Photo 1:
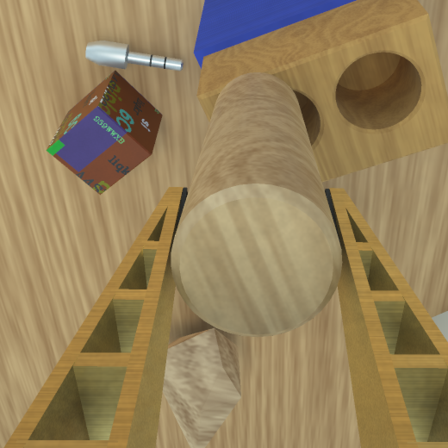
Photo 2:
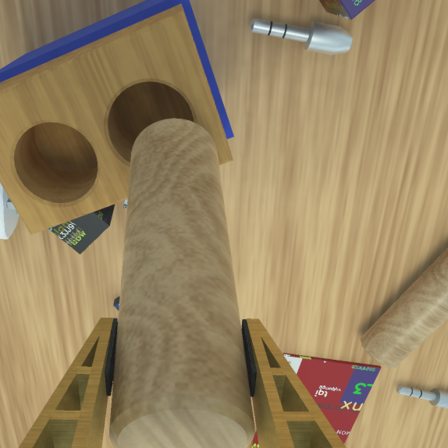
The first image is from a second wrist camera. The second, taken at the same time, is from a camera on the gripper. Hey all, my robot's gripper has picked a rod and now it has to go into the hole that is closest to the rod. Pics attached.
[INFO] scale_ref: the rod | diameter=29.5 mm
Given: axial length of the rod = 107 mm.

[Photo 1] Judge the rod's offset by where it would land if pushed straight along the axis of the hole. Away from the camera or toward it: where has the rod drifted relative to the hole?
Toward it
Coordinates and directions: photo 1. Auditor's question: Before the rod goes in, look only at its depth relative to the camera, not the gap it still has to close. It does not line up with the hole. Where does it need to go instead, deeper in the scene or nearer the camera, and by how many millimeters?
Deeper in the scene, 8.7 mm
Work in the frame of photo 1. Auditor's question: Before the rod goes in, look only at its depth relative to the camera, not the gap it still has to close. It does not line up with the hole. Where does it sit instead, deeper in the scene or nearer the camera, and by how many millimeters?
Nearer the camera, 8.7 mm
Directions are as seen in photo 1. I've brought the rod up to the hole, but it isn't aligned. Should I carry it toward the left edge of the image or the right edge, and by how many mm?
The right edge, 7.5 mm
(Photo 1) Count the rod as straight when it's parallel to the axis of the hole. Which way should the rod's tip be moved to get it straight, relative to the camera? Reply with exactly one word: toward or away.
toward
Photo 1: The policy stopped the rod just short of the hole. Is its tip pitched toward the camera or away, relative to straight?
Its tip is pitched away from the camera.
